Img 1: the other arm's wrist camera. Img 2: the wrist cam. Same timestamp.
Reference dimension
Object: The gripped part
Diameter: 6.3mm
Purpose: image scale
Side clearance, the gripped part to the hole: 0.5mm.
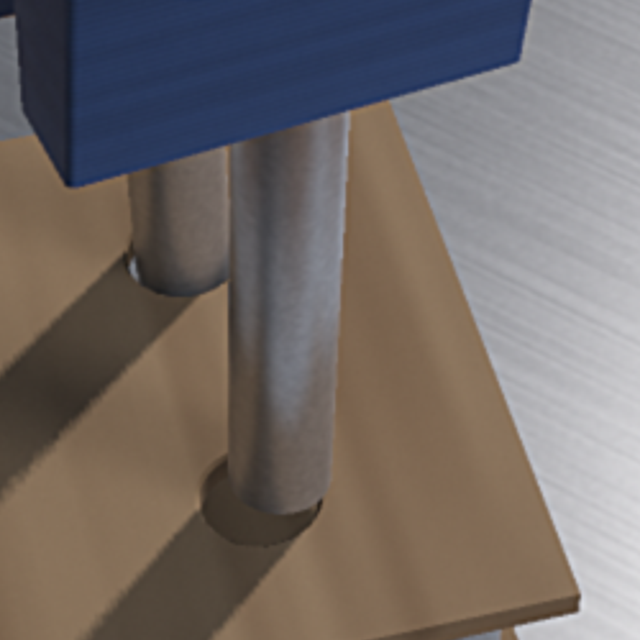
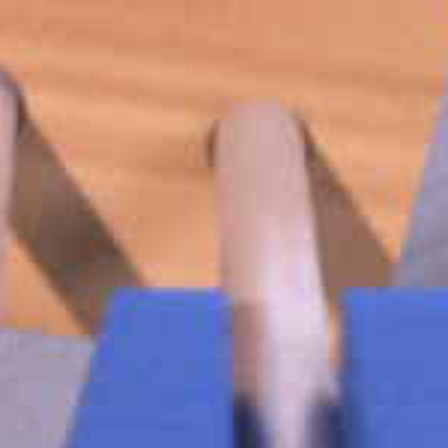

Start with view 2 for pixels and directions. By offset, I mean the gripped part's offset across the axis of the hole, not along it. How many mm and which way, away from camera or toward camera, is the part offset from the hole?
1.4 mm toward the camera.

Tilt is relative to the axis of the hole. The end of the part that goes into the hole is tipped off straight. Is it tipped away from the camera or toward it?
away

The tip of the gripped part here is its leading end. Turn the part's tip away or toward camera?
toward
